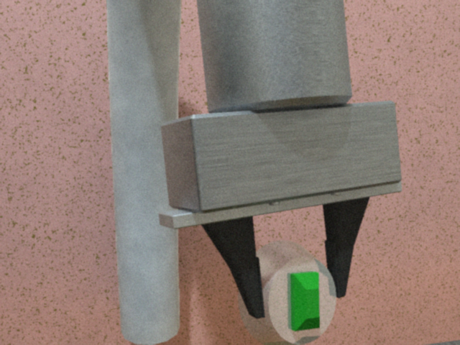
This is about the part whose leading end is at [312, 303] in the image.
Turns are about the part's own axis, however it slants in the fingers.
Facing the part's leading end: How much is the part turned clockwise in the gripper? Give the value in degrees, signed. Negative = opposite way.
7
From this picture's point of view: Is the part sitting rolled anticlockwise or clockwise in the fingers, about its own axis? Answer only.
Clockwise
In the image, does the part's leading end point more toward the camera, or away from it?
Toward
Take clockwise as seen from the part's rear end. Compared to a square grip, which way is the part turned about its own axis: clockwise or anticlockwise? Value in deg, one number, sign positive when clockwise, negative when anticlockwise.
-7
